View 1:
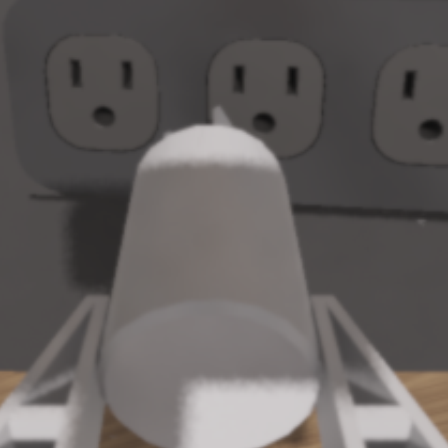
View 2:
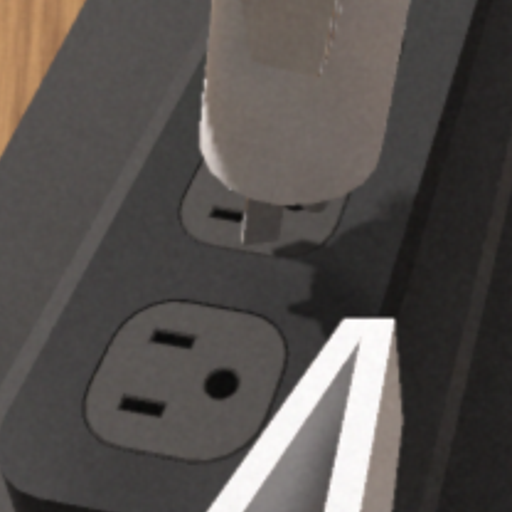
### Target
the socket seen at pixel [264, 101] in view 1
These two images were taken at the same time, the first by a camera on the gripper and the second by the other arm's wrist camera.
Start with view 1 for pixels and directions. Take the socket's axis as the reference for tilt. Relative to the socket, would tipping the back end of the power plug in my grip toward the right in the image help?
No
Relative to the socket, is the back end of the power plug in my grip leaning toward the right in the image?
Yes
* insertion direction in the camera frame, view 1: [0.09, -0.33, 0.94]
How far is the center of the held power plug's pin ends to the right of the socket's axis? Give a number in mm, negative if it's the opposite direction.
-11.4
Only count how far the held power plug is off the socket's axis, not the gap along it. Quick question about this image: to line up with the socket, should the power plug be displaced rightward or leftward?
It should be displaced rightward.
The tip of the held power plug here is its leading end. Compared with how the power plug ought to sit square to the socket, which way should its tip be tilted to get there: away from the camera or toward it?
Away from the camera
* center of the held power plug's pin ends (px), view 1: [210, 146]
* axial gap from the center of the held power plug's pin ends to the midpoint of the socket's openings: 11.3 mm
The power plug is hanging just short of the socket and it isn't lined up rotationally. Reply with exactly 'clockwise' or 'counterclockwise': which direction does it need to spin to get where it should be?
clockwise
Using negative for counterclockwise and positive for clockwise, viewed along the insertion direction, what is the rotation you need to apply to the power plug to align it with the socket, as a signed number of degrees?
+30°
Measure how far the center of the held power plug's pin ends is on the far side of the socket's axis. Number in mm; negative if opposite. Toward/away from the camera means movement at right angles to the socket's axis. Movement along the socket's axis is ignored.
8.4
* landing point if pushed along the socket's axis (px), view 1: [214, 127]
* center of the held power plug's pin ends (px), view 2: [281, 209]
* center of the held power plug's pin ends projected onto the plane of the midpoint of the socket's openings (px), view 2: [285, 250]
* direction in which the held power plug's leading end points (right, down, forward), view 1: [0.00, -0.45, 0.89]
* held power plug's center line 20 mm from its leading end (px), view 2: [293, 127]
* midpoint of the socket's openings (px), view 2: [267, 193]
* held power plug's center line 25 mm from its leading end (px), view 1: [210, 214]
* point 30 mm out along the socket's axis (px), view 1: [264, 153]
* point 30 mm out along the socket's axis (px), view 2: [258, 80]
